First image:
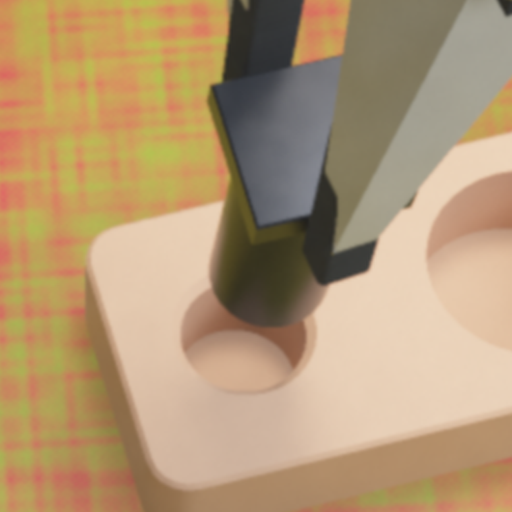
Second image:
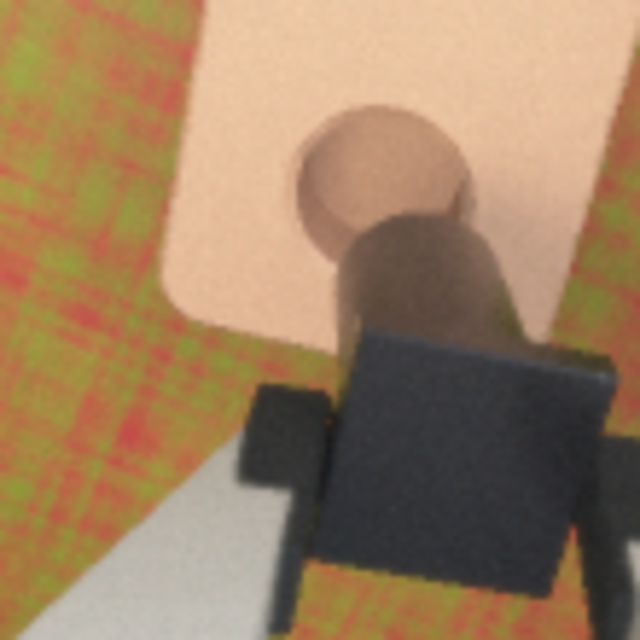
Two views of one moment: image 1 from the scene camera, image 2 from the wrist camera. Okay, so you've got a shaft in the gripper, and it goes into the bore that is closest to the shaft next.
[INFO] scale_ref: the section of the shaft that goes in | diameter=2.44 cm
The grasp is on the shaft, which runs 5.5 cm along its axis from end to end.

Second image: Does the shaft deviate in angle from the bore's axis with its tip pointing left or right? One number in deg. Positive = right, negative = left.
-6.3

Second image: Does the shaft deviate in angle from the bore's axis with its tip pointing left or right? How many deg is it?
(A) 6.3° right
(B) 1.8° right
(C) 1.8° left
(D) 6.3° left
D

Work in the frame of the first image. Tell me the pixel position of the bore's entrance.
(244, 330)

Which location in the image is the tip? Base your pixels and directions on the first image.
(269, 271)

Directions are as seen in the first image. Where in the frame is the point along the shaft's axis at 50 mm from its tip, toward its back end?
(308, 150)

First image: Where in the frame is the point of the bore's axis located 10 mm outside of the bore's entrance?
(247, 308)

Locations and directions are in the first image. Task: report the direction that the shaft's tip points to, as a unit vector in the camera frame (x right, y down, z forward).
[0.02, 0.28, 0.96]

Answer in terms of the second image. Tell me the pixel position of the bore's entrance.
(379, 201)

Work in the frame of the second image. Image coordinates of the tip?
(418, 294)

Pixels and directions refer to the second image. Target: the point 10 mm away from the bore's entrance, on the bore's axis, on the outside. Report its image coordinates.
(376, 219)

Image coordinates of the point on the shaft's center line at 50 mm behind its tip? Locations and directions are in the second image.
(455, 451)

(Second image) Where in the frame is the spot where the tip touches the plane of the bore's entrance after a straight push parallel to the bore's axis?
(424, 215)

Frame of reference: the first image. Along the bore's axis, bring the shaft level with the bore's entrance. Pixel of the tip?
(252, 361)
